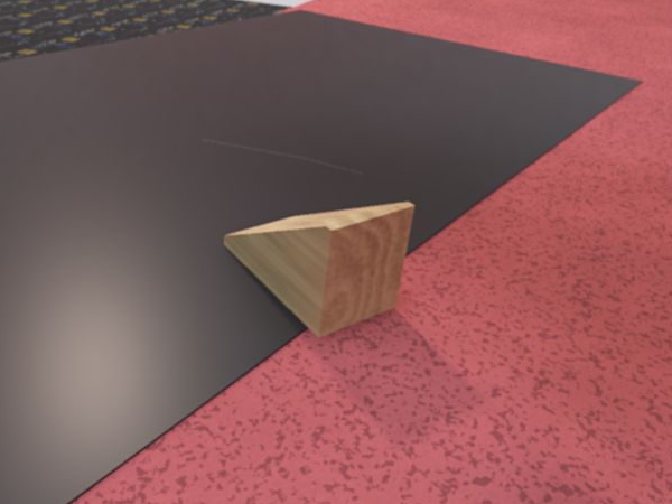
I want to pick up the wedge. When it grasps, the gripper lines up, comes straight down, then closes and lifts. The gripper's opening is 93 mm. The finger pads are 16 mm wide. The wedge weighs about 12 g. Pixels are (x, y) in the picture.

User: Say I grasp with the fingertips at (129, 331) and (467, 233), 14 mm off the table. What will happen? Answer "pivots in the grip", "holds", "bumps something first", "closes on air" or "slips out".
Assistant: holds
